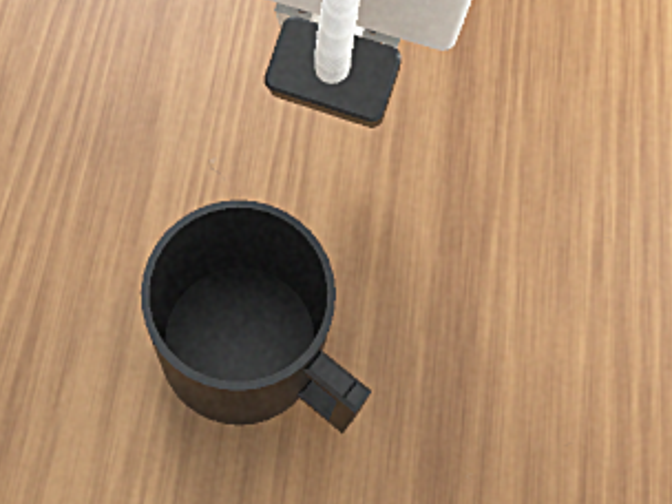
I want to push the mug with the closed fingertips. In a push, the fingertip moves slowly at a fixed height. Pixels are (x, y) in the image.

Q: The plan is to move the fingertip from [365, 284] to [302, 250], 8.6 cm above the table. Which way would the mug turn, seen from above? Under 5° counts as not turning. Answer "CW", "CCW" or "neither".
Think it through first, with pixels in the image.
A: In the image, it goes mostly left.
The center of mass is at [248, 330]. Projected to the push's height, it's at [249, 306].
The push's line passes above the center of mass.
Pushing left, above the center of mass, turns it counterclockwise.
Answer: CCW
